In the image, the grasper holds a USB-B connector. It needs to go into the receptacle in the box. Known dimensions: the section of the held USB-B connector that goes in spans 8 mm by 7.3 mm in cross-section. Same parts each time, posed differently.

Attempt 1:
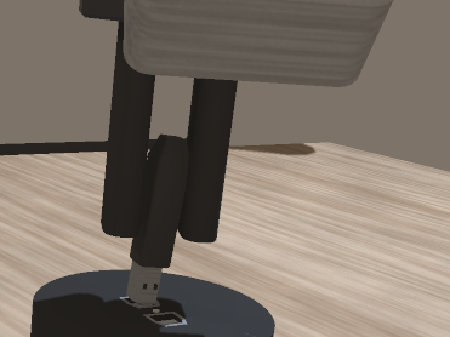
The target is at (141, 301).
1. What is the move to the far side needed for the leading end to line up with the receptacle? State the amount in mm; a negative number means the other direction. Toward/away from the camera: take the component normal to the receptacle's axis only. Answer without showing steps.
0.0
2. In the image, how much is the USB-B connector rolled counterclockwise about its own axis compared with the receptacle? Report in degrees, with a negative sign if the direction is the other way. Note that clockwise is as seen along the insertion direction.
-7
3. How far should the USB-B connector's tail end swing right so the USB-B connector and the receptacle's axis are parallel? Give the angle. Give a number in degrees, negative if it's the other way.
-4
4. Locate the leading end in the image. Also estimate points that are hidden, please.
(142, 300)

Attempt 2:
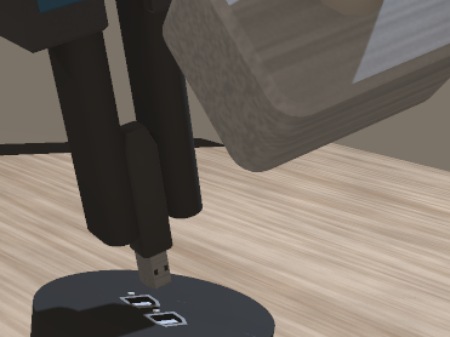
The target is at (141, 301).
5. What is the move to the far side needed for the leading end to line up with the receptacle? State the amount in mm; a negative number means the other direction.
1.0
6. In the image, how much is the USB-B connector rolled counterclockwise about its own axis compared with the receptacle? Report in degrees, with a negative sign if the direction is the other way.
0
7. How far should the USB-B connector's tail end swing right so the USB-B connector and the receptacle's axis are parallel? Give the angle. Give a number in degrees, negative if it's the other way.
14
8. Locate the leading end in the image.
(157, 281)

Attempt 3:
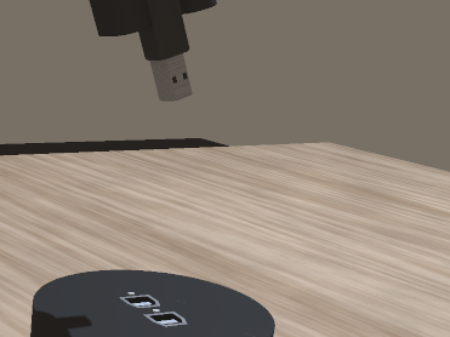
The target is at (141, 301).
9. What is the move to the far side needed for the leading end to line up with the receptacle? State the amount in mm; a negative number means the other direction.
-1.2
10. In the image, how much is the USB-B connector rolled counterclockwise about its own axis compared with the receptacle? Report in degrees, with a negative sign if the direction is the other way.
0
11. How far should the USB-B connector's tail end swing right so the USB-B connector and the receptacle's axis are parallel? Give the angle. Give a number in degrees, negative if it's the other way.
20
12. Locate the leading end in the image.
(177, 97)

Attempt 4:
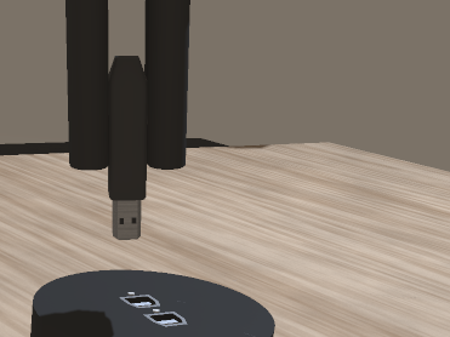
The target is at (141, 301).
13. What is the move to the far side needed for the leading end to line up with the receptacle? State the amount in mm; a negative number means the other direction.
7.8
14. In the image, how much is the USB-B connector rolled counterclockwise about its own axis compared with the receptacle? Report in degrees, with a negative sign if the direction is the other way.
-24
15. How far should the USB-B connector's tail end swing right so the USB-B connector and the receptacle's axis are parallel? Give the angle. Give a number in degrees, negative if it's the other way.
5
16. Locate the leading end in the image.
(126, 235)

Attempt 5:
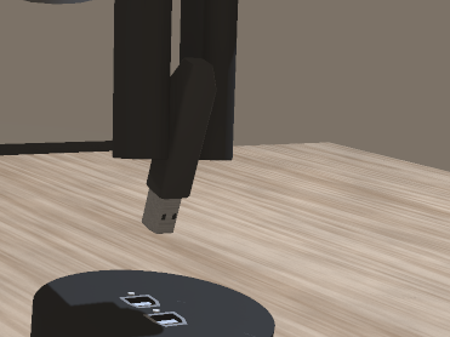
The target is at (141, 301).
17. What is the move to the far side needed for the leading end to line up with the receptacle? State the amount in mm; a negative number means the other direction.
2.6
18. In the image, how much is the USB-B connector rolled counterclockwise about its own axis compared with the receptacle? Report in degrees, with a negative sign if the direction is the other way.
0
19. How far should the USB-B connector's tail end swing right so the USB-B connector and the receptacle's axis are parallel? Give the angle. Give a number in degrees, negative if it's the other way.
-6
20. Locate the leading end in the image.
(158, 227)

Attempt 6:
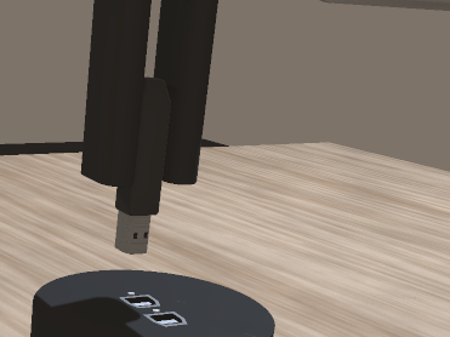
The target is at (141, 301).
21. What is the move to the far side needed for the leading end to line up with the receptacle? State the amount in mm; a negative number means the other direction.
1.8
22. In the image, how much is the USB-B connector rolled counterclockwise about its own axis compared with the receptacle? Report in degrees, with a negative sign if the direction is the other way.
1
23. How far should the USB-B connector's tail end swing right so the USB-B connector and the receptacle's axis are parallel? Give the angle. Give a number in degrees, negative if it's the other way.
0
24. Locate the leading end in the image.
(132, 250)

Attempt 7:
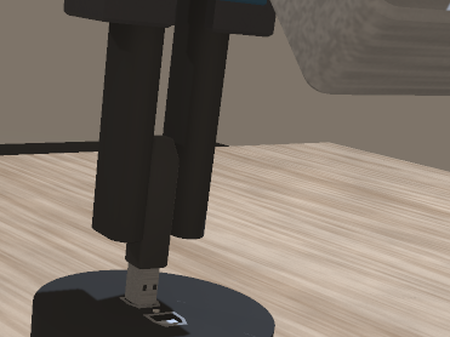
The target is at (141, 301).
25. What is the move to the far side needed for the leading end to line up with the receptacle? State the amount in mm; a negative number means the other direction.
0.0
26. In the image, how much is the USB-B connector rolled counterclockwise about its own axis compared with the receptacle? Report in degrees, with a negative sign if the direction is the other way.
0
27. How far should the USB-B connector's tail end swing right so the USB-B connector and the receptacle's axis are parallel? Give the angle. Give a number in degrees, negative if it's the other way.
0
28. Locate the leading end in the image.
(141, 301)

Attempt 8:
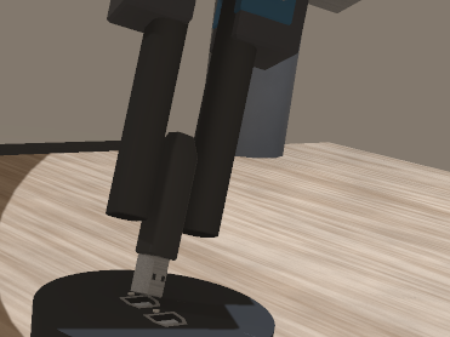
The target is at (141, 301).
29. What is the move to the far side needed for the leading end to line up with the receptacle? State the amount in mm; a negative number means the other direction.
-1.2
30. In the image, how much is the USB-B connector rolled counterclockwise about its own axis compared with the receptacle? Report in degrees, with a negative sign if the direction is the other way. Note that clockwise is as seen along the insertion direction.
3
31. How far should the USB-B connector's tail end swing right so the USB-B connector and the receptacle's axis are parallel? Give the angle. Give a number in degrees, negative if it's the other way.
-6
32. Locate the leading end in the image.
(147, 294)
